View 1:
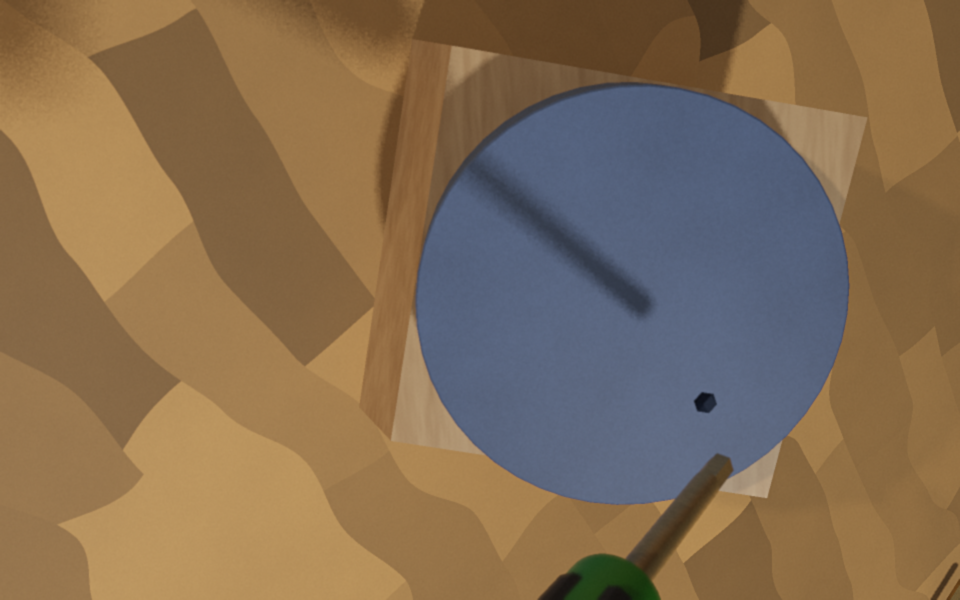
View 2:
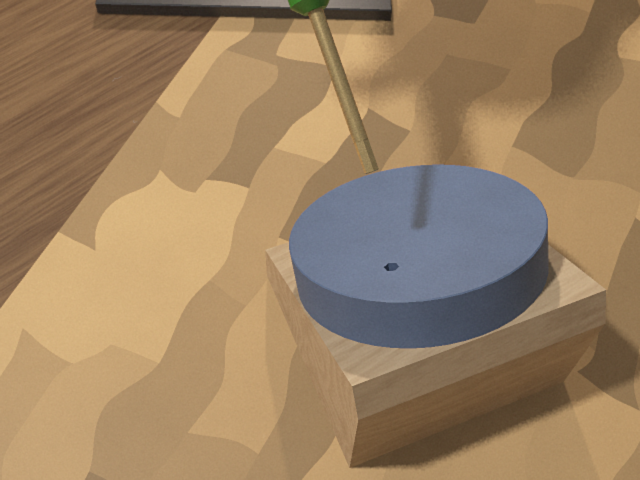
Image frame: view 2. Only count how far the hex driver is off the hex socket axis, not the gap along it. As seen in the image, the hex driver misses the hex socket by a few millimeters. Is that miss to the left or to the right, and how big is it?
To the left, 2 mm
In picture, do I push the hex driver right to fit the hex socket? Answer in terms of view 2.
Yes
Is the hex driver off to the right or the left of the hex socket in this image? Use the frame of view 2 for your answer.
The left
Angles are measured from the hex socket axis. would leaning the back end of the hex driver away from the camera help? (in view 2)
no
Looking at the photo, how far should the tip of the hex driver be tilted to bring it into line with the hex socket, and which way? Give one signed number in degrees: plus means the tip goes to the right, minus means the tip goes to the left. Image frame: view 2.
-11.5°
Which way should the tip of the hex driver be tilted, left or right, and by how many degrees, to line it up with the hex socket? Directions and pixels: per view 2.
Left, 11.5 degrees
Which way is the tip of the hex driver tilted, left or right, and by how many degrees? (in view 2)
Right, 11.5 degrees
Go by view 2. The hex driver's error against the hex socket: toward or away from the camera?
Away
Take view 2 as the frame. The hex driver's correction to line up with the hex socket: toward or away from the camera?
Toward
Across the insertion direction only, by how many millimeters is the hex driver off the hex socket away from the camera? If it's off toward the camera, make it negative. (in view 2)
+4 mm
